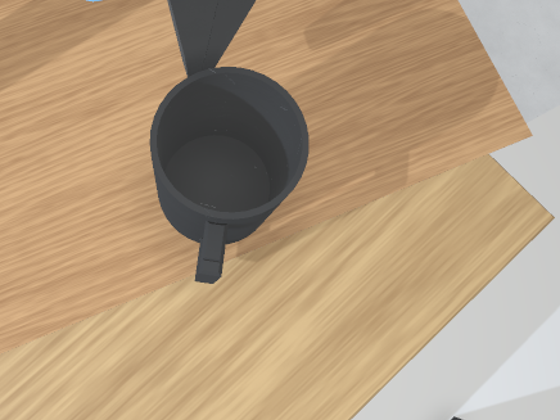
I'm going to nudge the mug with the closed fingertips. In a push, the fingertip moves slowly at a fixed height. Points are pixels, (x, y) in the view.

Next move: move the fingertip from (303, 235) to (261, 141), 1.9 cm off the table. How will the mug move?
It slides, and turns counterclockwise by about 40° (seen from above).
